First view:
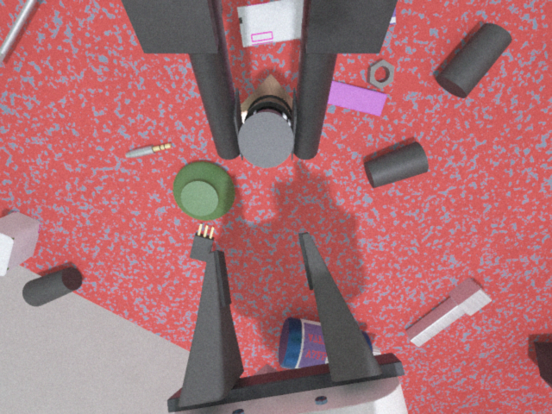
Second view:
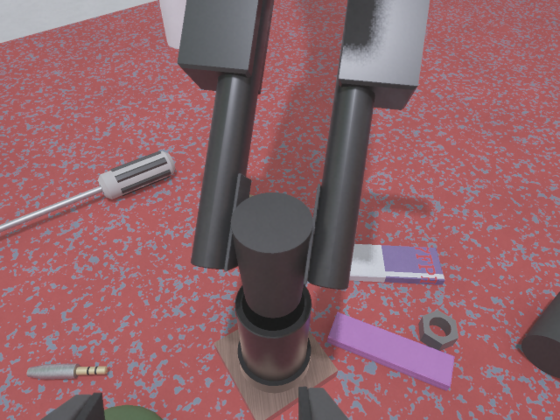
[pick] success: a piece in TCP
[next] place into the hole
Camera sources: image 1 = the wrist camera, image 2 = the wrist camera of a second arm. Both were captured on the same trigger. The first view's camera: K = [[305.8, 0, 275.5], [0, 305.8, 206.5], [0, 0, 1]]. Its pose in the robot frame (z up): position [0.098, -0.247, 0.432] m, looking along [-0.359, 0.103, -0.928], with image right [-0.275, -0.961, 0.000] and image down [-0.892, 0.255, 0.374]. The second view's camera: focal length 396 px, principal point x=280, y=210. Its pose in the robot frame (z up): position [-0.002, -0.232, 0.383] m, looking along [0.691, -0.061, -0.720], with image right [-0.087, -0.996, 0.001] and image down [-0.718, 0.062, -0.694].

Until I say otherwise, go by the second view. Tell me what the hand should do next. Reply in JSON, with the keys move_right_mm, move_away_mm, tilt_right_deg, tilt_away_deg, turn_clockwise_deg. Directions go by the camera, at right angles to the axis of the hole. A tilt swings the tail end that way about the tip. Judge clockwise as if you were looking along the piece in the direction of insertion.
{"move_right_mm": 0.0, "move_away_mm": -0.2, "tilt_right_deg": 0, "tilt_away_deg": 0, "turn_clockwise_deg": 0}
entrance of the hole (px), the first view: x=268, y=127
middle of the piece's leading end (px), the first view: x=268, y=128
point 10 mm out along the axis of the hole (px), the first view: x=267, y=130
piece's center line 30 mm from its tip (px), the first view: x=266, y=137
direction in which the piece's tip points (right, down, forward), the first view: [0.00, -0.37, 0.93]
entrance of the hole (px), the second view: x=273, y=301
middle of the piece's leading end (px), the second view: x=273, y=292
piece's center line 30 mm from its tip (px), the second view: x=272, y=240
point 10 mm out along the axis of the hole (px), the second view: x=273, y=287
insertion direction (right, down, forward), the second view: [0.00, 0.69, 0.72]
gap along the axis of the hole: 6 mm
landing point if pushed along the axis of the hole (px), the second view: x=273, y=301
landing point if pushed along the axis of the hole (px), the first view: x=268, y=127

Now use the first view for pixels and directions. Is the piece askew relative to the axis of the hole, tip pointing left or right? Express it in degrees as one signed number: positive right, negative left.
0
